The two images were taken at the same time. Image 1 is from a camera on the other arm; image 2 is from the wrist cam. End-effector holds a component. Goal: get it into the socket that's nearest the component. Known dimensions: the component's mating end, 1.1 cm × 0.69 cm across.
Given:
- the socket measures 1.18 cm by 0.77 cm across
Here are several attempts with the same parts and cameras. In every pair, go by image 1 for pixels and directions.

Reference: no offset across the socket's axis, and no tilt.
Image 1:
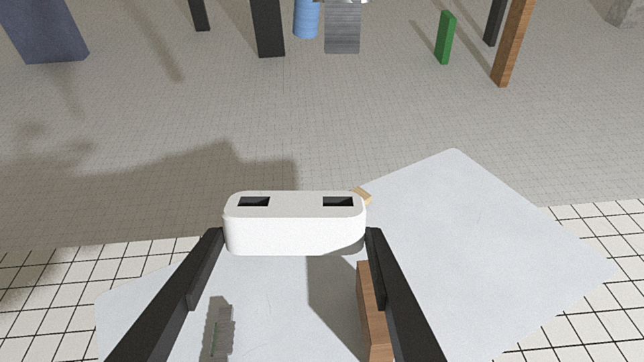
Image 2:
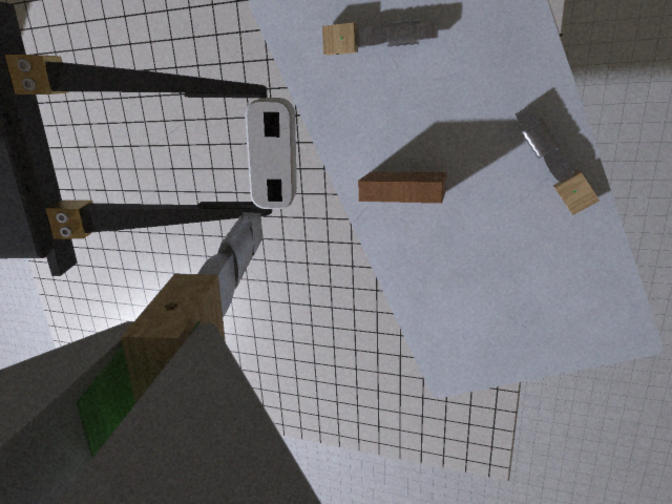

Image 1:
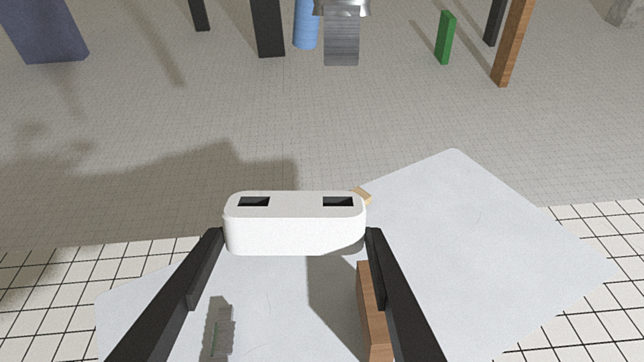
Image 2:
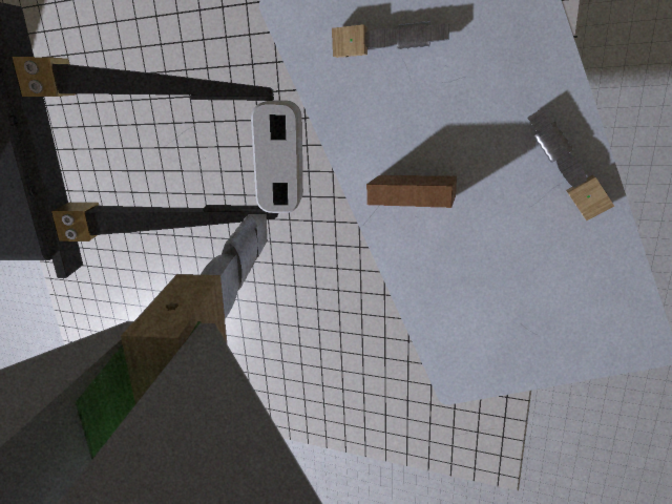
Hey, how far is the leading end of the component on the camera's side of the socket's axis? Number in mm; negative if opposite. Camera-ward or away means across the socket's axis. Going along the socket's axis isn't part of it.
+0.1

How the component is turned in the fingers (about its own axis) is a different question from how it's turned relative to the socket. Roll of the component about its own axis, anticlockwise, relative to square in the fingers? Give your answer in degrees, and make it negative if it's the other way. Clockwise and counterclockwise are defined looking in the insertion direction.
0

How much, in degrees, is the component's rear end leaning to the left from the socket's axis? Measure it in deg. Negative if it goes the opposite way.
0

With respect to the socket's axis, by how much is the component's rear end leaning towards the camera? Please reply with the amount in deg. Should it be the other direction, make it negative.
0
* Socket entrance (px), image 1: [337, 201]
